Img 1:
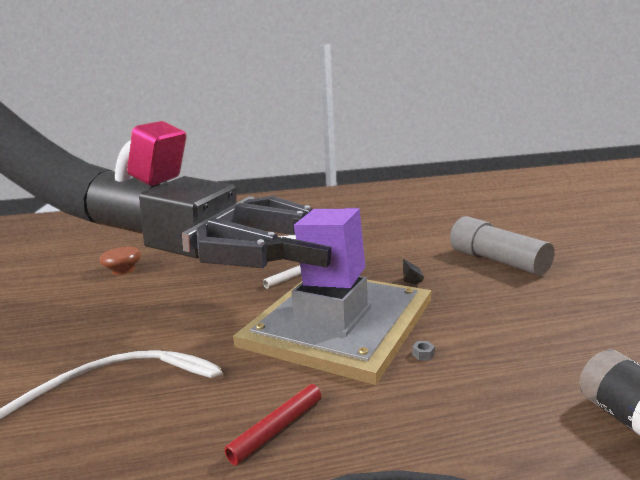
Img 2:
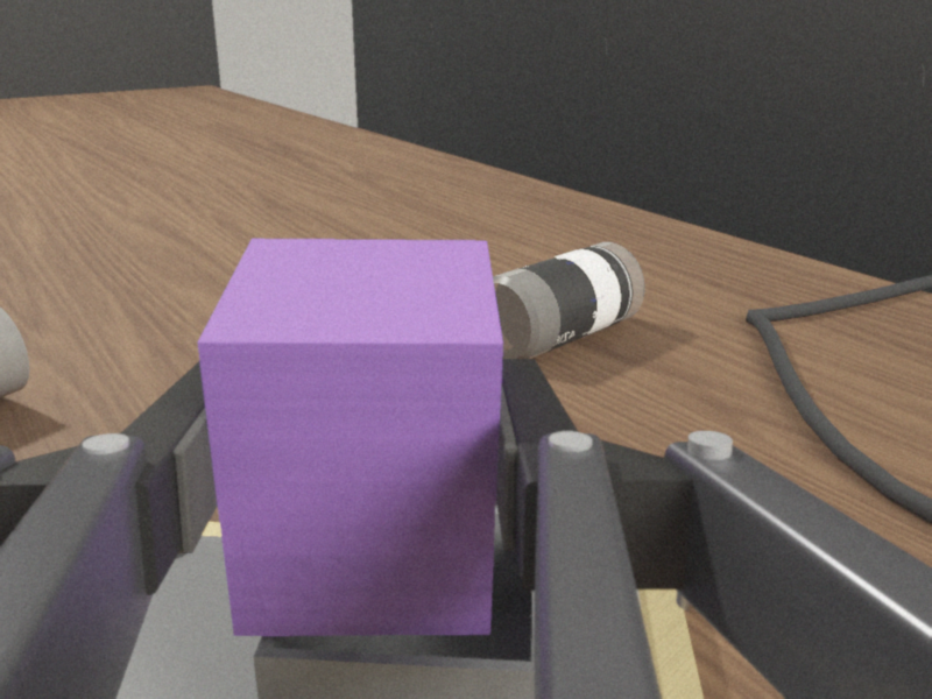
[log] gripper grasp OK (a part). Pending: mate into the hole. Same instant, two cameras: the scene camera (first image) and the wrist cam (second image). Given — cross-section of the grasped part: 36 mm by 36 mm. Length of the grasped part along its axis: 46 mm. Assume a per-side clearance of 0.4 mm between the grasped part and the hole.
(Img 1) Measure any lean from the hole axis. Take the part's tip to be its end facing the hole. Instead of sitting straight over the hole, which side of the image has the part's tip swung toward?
Right

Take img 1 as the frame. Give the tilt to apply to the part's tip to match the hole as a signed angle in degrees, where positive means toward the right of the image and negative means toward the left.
-4°

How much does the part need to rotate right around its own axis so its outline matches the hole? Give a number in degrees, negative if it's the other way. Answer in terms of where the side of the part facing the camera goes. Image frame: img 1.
-6

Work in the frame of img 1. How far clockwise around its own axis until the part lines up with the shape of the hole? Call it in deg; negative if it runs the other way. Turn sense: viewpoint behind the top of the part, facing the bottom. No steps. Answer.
6

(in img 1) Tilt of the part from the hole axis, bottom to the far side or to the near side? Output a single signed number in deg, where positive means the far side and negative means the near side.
0

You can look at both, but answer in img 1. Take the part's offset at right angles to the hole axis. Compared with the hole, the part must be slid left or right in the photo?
Left

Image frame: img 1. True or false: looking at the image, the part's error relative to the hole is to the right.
True

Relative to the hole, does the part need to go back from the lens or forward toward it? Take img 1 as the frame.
Forward toward the lens, 6.2 mm.
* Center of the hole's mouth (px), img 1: (329, 283)
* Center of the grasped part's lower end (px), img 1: (335, 276)
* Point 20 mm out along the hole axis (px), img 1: (328, 258)
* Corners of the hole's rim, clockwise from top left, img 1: (295, 290), (319, 270), (363, 277), (342, 299)
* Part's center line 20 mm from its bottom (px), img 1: (331, 250)
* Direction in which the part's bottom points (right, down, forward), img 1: [0.13, 0.93, 0.33]
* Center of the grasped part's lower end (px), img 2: (370, 553)
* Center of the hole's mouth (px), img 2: (416, 574)
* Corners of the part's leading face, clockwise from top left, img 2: (273, 487), (478, 486), (490, 634), (233, 636)
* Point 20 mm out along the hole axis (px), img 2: (413, 464)
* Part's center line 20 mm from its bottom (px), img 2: (366, 446)
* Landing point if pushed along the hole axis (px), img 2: (371, 570)
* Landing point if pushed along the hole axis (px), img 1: (335, 280)

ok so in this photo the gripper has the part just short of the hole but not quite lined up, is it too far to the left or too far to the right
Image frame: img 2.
too far to the left

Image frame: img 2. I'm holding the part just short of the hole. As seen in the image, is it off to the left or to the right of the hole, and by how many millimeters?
To the left, 7.2 mm
